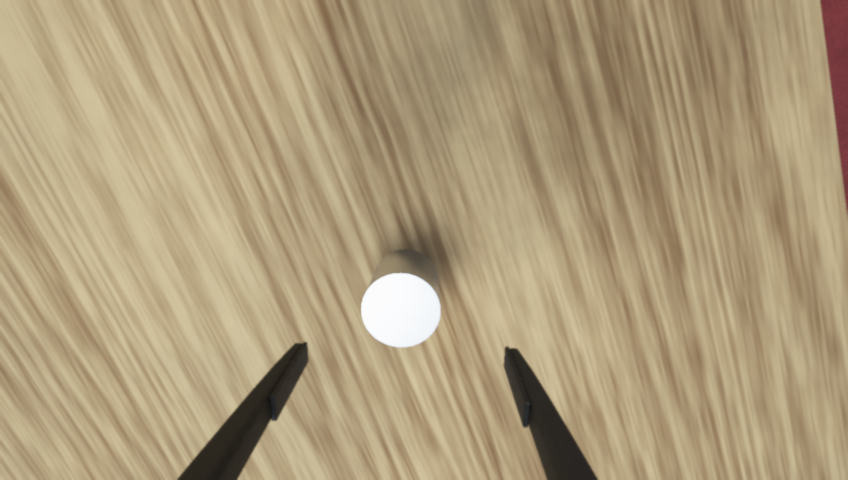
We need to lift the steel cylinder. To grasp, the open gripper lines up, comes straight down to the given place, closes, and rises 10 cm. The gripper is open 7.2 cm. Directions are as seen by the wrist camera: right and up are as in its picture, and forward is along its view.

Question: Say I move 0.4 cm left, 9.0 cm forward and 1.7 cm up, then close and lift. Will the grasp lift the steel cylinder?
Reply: Yes

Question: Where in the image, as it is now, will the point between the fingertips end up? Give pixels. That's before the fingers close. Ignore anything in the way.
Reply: (405, 283)

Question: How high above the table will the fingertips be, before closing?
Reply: 2.2 cm
